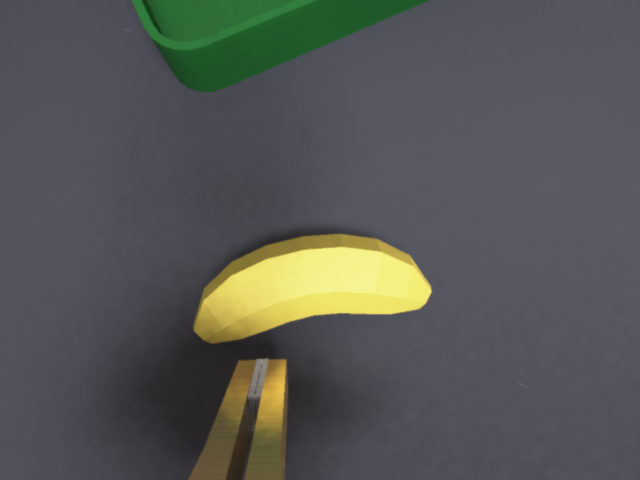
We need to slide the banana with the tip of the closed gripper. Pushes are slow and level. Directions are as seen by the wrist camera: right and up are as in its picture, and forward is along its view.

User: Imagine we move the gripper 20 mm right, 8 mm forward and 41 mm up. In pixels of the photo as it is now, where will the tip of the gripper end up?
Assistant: [316, 265]

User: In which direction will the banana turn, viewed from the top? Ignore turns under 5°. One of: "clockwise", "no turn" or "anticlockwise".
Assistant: clockwise
